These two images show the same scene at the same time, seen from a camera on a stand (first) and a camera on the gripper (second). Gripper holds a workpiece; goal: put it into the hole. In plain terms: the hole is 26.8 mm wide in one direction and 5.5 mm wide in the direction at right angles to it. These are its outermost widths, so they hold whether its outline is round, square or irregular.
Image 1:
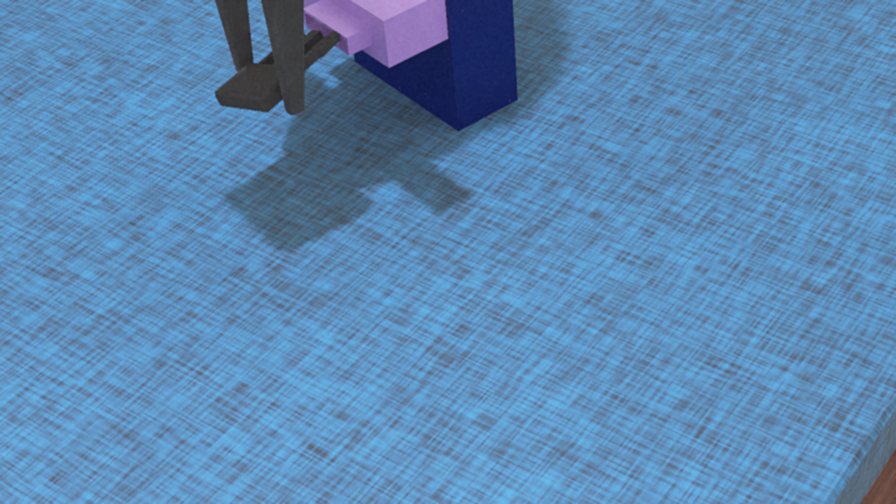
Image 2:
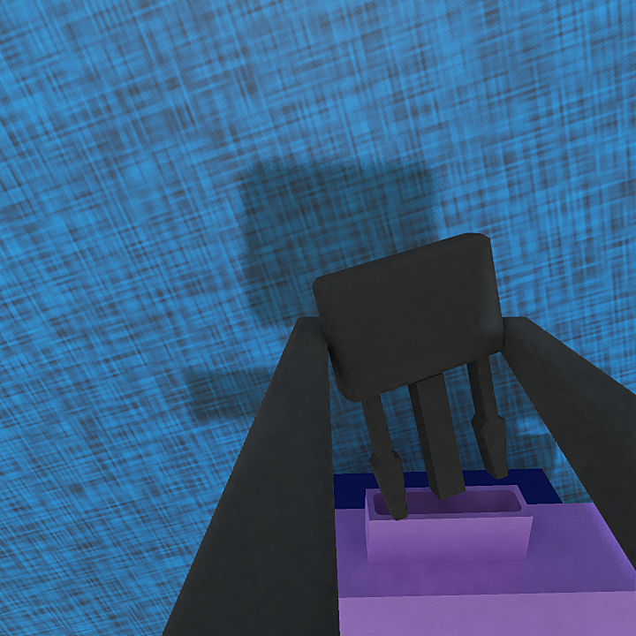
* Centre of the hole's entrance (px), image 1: [325, 32]
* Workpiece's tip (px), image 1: [319, 34]
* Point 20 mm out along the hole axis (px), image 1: [282, 52]
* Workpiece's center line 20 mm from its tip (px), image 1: [284, 64]
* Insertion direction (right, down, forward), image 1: [0.78, -0.45, 0.44]
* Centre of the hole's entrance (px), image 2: [445, 502]
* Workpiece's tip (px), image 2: [448, 491]
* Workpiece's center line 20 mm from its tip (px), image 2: [428, 394]
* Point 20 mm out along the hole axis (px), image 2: [454, 411]
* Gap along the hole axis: 2.8 mm
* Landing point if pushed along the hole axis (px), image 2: [446, 503]
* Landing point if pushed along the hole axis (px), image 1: [325, 31]
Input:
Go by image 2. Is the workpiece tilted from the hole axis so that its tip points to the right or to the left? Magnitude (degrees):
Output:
Right, 14°
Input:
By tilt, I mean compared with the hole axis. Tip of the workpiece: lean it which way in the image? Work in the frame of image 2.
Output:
Left
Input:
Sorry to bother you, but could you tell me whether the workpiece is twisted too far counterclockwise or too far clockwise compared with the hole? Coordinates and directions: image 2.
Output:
Counterclockwise
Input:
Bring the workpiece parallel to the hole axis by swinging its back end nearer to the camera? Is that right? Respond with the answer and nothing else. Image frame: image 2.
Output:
Yes
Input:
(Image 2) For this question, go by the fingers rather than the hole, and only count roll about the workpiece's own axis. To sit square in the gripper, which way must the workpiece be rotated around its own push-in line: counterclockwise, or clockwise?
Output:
It must be rotated clockwise, by 15 degrees.
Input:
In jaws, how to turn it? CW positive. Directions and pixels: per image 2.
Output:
+15°
